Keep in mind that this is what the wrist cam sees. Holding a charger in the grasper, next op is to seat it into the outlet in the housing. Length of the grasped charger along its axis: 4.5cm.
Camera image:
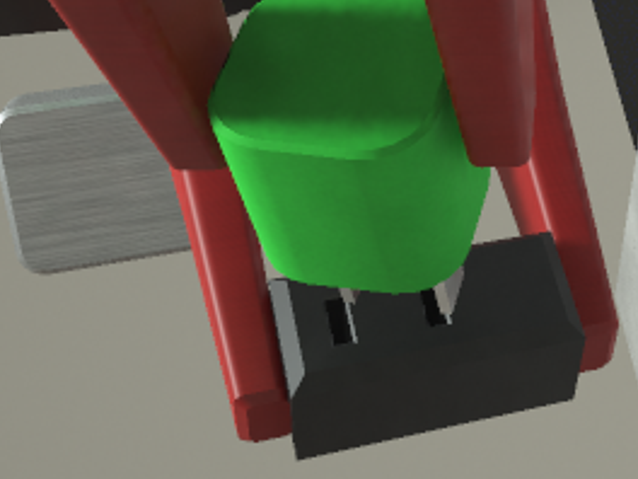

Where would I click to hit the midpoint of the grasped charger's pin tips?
x=405, y=289
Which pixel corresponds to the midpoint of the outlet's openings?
x=386, y=310
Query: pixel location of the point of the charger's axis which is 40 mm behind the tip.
x=346, y=91
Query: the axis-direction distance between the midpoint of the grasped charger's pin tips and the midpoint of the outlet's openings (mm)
11.0 mm
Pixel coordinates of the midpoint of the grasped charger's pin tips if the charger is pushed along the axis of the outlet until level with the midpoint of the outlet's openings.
x=403, y=333
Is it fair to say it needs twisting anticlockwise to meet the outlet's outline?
Yes
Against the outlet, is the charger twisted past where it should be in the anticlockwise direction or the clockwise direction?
clockwise
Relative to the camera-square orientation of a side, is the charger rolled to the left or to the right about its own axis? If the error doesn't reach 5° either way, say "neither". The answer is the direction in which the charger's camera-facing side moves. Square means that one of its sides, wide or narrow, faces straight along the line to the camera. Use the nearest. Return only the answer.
left
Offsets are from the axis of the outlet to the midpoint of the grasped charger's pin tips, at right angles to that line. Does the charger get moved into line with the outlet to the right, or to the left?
left
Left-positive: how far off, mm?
-2.4 mm
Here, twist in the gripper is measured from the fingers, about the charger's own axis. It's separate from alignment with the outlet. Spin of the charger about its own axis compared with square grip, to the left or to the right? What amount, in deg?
left, 9°
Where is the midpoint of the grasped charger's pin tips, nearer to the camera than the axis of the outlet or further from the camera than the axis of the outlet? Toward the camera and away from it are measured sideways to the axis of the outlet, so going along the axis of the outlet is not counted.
nearer
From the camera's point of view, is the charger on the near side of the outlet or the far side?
The near side.
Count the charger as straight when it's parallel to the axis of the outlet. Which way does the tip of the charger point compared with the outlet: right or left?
Right
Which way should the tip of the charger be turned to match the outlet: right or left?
Left
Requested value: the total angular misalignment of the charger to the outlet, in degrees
10°
